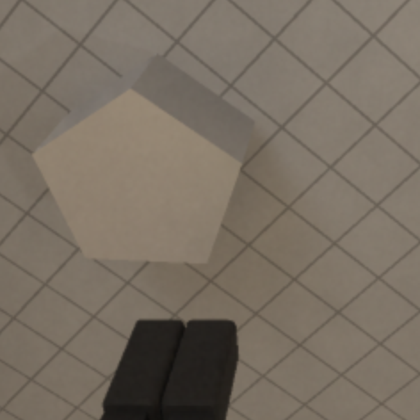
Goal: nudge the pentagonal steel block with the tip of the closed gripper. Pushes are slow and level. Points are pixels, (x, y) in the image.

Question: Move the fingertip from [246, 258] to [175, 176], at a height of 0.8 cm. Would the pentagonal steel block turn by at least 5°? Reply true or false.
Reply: false
